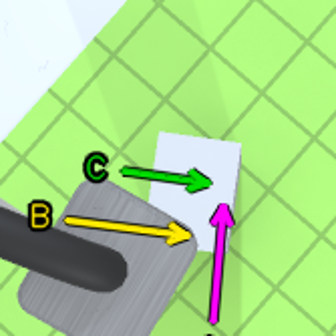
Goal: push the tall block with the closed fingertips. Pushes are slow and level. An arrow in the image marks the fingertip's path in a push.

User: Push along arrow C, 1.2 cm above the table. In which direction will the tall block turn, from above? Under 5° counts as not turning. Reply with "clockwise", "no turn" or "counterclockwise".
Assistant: clockwise
